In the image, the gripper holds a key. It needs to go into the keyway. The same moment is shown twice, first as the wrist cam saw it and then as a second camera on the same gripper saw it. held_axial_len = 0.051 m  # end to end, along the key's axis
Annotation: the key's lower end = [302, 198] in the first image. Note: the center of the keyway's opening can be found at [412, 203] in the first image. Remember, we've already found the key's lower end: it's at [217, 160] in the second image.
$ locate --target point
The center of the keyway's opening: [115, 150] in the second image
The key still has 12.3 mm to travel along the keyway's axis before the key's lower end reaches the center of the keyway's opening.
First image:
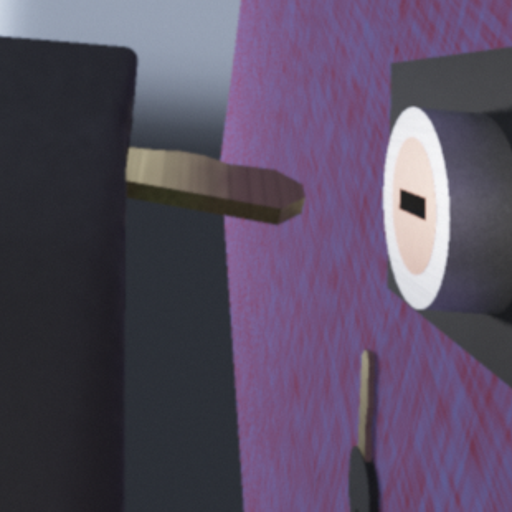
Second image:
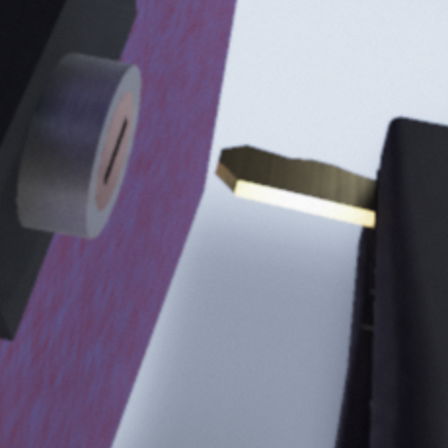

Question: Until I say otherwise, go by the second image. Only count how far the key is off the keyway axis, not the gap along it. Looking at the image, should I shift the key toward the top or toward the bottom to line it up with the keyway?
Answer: Shift it toward the bottom of the image.

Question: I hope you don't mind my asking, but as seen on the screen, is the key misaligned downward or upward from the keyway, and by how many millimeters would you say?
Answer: Upward, 1 mm

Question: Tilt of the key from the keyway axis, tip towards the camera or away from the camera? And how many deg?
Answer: Towards, 5 degrees

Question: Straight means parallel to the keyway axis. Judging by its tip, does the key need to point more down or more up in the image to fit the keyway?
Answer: down

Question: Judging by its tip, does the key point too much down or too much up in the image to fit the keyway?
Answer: up

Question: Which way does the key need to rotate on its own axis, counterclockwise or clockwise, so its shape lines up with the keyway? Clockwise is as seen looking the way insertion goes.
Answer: Counterclockwise

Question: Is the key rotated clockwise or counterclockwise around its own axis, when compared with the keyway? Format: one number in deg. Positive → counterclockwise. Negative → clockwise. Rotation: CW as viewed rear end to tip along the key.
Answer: -26
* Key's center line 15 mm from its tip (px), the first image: [171, 174]
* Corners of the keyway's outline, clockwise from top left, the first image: [399, 188], [426, 197], [426, 221], [399, 209]
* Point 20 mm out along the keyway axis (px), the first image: [235, 189]
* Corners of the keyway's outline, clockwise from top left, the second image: [126, 114], [127, 123], [104, 187], [103, 178]
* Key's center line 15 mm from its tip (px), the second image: [335, 188]
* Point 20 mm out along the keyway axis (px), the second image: [277, 180]
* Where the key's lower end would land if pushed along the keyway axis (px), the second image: [117, 142]
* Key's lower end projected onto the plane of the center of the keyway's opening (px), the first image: [410, 207]

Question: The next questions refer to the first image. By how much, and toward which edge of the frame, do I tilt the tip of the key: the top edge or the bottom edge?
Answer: 5° toward the top edge

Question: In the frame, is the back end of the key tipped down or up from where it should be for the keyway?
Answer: up
